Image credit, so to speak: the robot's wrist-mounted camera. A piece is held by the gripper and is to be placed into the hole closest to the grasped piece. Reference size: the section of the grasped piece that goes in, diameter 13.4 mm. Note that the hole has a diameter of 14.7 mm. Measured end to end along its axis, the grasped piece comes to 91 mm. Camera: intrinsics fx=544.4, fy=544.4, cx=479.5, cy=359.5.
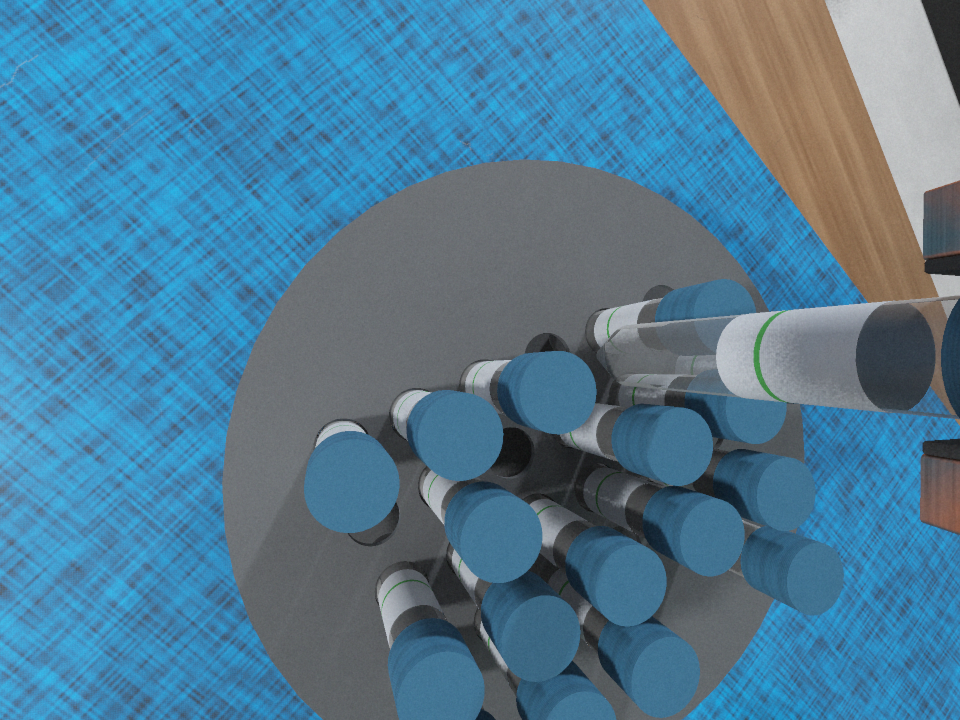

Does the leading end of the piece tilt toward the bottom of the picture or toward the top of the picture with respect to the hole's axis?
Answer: Up

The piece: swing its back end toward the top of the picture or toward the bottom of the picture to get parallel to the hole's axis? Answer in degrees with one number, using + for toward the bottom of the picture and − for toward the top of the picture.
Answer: -2

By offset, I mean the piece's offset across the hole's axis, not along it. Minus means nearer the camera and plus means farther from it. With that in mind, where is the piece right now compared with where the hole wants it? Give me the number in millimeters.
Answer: +0.8 mm

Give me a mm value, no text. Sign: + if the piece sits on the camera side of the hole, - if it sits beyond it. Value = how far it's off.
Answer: -0.8

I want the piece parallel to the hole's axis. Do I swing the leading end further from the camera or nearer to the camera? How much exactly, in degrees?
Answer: 2° further

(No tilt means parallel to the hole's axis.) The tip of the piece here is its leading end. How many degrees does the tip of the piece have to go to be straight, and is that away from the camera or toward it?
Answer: 2°, away from the camera
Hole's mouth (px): (547, 357)
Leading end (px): (602, 355)
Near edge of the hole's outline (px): (524, 359)
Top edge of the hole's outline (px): (546, 332)
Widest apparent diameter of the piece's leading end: 14 px
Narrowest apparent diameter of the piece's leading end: 12 px
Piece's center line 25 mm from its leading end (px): (670, 355)
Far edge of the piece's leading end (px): (608, 355)
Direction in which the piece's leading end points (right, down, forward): [-0.31, -0.01, 0.95]
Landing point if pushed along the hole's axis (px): (550, 358)
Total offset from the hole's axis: 0.8 mm
